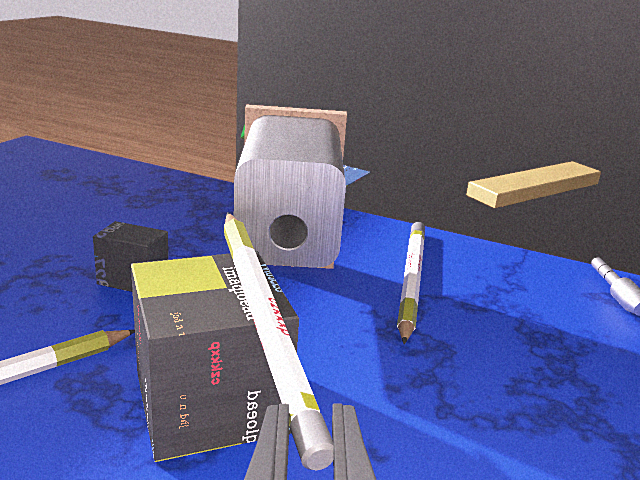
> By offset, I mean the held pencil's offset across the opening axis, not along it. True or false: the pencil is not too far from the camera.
True

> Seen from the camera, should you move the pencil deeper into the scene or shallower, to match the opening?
Deeper

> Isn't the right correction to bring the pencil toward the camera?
No

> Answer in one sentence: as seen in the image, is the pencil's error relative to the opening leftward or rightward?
Its error is leftward.

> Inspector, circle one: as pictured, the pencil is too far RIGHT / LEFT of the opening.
Left

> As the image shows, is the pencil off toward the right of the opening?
No

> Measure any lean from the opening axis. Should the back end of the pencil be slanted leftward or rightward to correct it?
It should be slanted leftward.
